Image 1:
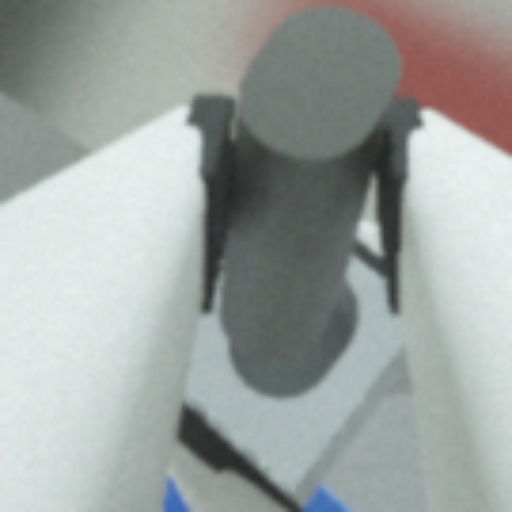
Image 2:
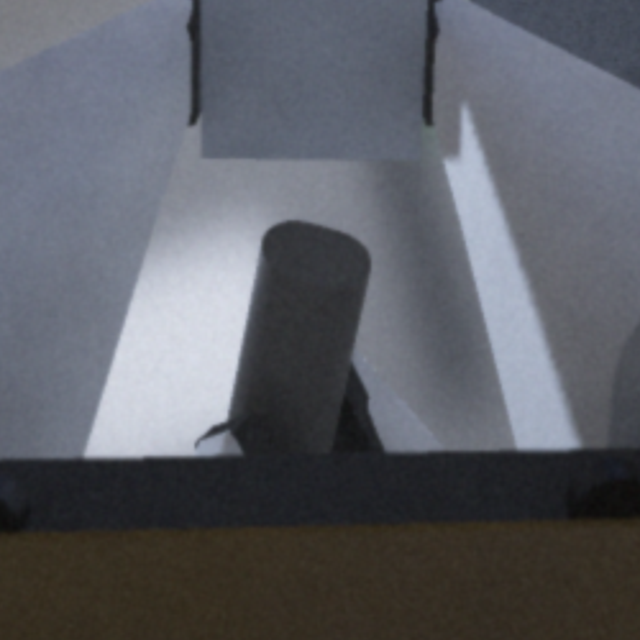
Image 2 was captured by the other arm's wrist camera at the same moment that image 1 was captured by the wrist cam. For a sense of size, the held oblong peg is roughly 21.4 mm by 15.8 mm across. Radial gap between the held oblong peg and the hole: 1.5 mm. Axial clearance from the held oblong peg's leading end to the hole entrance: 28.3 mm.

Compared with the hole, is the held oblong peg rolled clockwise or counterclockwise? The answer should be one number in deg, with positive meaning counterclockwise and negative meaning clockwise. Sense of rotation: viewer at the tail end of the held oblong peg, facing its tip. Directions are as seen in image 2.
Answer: +11
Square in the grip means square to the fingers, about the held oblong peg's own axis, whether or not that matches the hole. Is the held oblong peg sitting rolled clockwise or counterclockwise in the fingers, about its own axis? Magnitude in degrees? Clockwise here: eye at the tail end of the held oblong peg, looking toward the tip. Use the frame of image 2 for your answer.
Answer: 27° clockwise
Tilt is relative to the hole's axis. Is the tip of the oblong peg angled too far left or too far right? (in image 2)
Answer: Too far right
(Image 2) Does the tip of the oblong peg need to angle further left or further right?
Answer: Further left
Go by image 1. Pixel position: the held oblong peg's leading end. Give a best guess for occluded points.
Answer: (282, 294)
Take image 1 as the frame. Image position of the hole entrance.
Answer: (294, 327)
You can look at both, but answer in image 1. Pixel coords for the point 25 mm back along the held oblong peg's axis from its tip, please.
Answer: (297, 212)
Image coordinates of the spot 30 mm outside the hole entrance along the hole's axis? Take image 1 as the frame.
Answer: (295, 273)
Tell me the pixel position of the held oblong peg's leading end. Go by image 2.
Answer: (316, 252)
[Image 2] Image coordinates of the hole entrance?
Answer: (302, 110)
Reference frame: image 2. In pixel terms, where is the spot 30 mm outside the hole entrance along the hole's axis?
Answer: (299, 260)
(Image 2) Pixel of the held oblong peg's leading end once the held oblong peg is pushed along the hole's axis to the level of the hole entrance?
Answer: (320, 111)
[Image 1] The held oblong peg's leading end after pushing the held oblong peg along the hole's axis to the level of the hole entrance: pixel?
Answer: (282, 342)
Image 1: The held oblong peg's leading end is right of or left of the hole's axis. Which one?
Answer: left
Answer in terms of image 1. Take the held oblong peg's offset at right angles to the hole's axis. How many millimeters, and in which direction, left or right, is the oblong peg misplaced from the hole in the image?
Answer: 2 mm, left
